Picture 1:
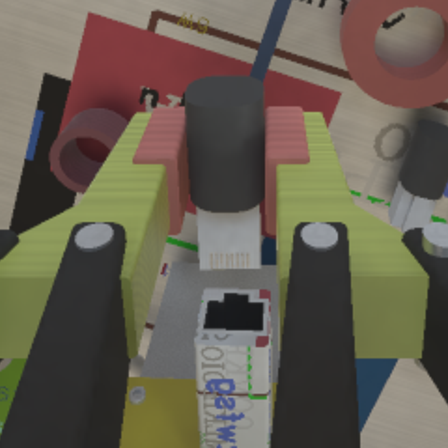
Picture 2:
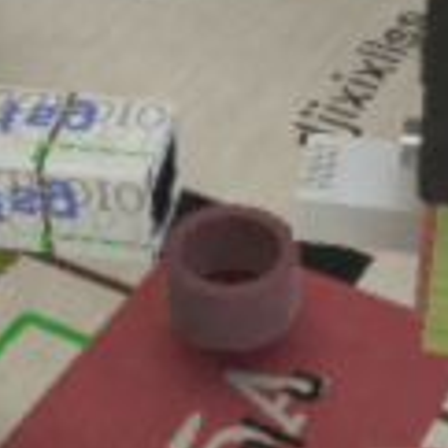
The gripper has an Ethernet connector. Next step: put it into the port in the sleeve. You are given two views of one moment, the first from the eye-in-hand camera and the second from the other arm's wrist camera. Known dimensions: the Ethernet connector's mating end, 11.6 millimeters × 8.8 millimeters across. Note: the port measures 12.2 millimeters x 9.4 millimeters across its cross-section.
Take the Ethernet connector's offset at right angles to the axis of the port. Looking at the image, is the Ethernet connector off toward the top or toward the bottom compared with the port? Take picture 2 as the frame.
It's off toward the top of the image.
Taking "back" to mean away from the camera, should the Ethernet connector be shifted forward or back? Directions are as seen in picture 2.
back
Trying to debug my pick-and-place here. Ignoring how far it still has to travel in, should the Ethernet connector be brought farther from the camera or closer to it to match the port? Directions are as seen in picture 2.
Farther
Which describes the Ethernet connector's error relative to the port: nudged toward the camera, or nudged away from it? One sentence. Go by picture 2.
It's nudged toward the camera.
